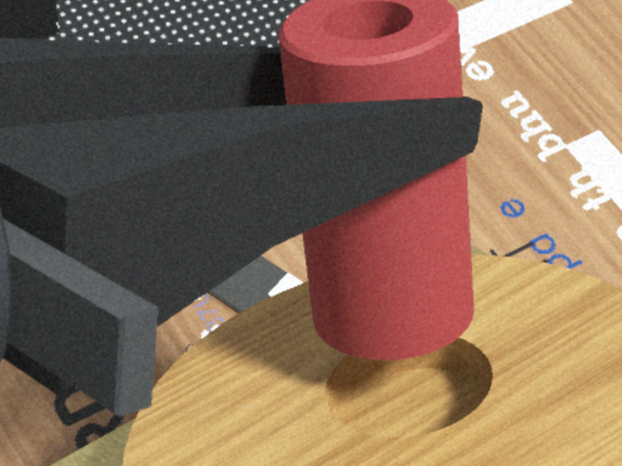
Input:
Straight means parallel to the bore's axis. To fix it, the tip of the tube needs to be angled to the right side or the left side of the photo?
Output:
It needs to be angled to the right side.

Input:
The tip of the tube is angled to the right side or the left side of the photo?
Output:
It is angled to the left side.

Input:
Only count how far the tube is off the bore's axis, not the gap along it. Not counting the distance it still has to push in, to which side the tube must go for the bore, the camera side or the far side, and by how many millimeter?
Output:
To the camera side, 9.9 mm.
